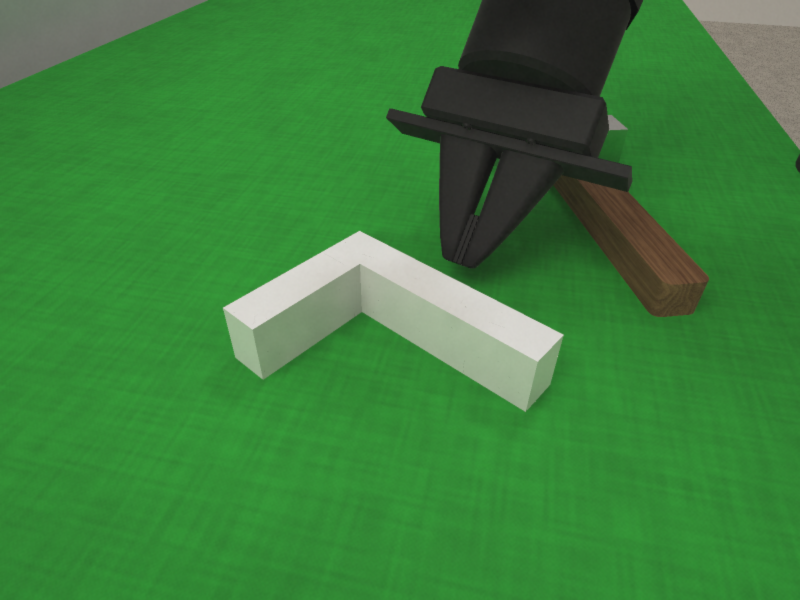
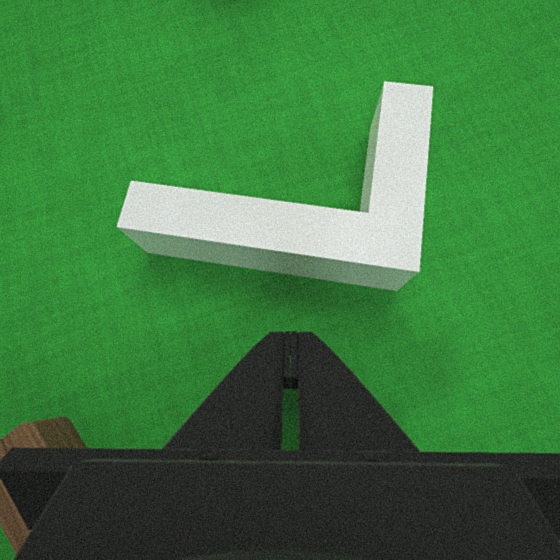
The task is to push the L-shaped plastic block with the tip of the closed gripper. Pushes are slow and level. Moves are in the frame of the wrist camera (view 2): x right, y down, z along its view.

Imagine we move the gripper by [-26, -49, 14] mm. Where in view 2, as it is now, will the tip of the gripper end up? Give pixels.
[228, 218]

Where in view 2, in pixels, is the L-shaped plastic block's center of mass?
[313, 213]

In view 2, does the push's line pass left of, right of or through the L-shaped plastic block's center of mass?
Left of it

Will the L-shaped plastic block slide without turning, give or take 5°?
No
